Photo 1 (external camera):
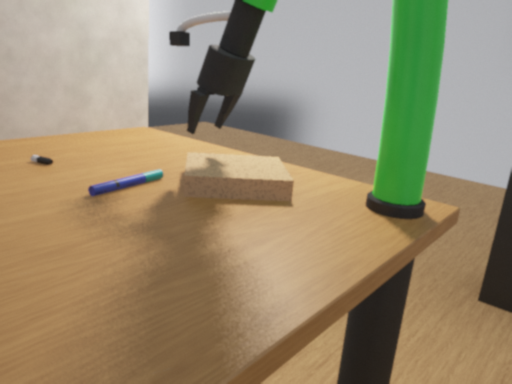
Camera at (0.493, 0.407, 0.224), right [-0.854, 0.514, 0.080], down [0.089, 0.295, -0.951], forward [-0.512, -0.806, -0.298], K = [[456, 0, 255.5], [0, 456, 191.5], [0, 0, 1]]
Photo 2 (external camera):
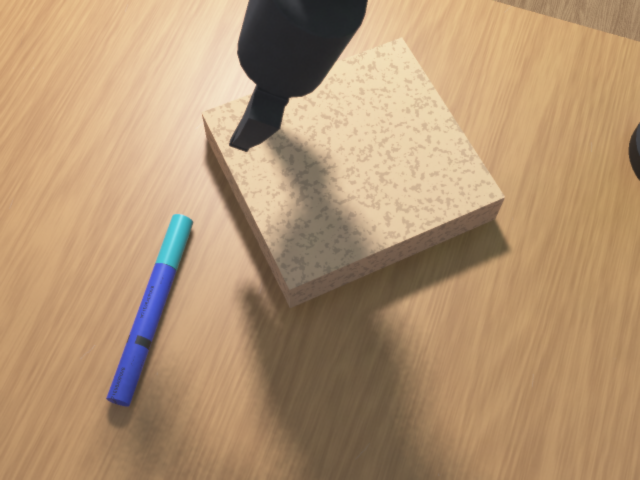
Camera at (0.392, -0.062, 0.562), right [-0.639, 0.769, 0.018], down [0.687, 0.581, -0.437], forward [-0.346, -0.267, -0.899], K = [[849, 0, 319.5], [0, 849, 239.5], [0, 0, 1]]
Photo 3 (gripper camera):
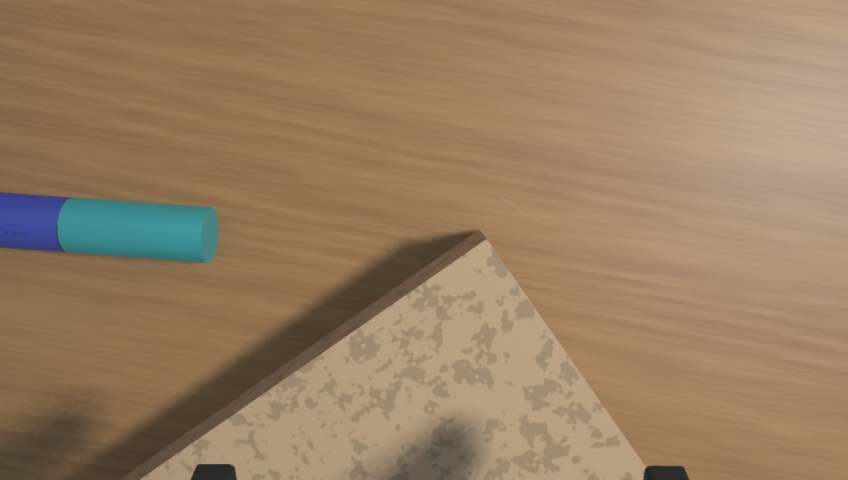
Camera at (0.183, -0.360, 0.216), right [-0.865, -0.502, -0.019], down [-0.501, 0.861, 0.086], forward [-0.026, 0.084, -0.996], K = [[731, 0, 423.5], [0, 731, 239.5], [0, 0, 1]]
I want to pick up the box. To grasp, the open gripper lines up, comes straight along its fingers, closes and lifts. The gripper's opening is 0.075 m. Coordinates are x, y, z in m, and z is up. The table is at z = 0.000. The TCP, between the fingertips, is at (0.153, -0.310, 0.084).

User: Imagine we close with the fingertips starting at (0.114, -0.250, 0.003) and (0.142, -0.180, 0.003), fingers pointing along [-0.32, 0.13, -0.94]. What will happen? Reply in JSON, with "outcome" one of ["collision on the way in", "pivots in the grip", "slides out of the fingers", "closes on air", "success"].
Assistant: {"outcome": "collision on the way in"}
